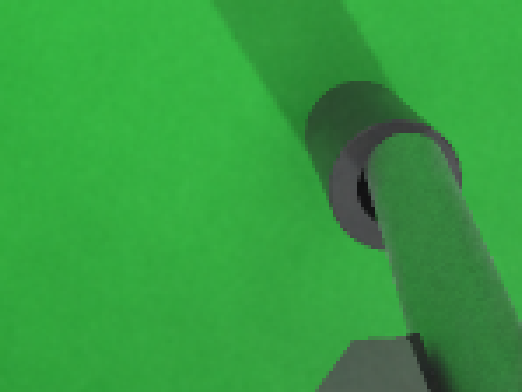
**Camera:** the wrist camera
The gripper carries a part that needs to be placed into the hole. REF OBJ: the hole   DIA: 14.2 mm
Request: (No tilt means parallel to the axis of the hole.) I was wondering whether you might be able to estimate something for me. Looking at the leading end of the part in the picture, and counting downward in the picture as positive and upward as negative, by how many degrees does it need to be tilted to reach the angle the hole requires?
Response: +13.2°
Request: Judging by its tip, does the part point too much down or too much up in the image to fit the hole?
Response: up
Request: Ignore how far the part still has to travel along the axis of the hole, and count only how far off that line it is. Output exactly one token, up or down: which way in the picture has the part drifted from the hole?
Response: up
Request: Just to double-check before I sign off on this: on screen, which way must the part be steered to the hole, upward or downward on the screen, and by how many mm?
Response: Downward, 4.1 mm
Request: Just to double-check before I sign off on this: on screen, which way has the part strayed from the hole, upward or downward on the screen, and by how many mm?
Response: Upward, 4.1 mm
